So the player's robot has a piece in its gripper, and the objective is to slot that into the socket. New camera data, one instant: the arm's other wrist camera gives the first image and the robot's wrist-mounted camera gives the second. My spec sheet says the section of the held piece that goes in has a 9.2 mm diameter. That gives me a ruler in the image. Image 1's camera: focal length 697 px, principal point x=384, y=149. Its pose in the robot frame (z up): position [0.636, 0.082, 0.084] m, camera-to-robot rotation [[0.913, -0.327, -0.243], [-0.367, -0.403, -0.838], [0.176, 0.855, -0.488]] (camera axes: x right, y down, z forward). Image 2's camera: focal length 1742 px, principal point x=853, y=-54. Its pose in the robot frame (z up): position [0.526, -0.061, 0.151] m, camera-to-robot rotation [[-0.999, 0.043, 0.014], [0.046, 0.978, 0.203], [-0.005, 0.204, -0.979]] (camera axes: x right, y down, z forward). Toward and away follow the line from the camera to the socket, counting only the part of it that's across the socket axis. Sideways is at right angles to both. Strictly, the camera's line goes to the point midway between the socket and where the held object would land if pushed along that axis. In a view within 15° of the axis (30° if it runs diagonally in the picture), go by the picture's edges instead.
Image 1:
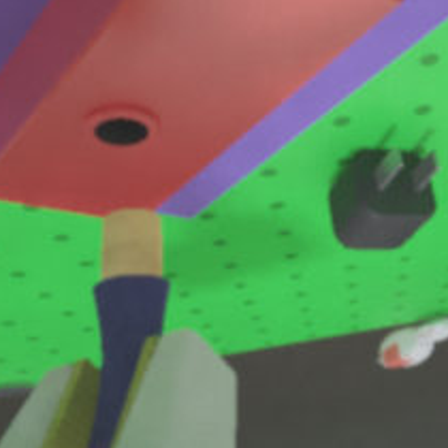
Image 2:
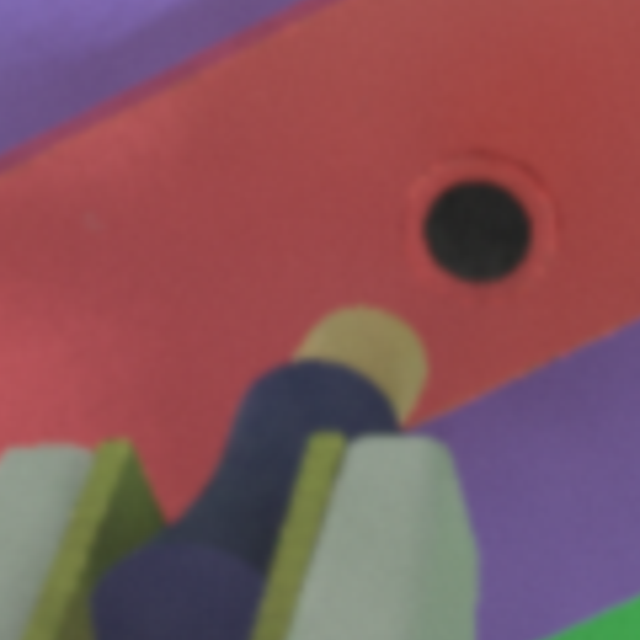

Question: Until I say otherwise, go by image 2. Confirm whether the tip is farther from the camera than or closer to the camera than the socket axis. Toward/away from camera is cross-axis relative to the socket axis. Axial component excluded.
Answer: farther
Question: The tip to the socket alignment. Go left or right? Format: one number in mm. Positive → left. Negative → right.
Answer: -2.1
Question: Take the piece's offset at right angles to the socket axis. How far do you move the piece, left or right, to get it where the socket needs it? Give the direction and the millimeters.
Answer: 2.1 mm right
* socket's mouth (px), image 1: x=122, y=132
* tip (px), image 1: x=132, y=220
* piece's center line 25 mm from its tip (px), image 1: x=132, y=371
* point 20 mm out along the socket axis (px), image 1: x=121, y=230
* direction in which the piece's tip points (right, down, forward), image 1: [-0.18, -0.85, 0.49]
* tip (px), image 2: x=366, y=362
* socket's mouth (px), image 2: x=477, y=232
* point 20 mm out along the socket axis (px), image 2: x=420, y=329
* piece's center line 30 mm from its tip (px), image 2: x=222, y=587
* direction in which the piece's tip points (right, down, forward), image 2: [0.01, -0.20, 0.98]
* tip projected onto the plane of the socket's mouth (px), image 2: x=431, y=260
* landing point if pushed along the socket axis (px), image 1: x=132, y=119
